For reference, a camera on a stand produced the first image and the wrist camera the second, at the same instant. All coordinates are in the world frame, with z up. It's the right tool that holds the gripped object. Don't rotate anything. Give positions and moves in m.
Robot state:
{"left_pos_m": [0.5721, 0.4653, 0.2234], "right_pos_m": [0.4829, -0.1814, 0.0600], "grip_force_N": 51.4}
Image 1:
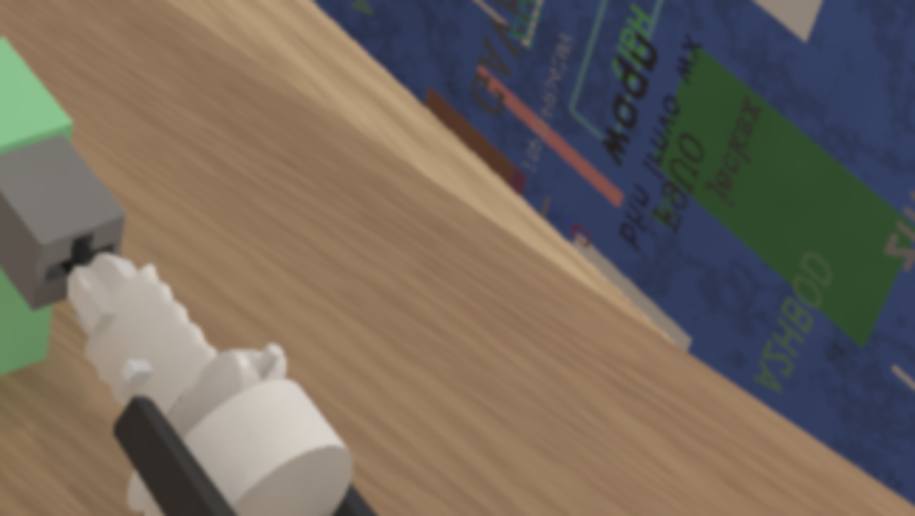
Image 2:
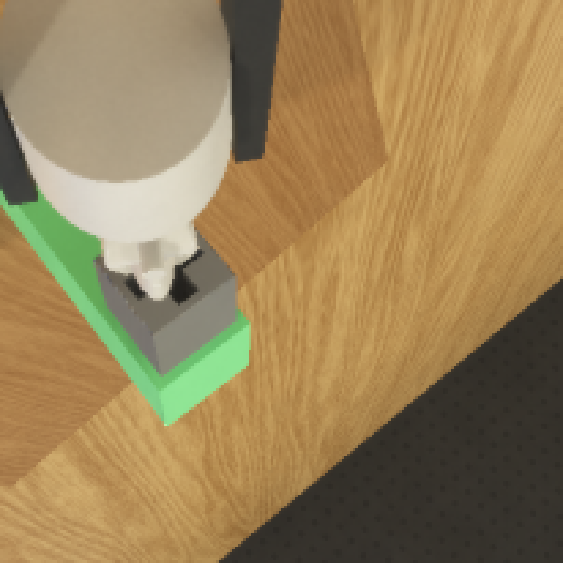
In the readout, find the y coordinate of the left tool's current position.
0.4653

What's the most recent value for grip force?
51.4 N
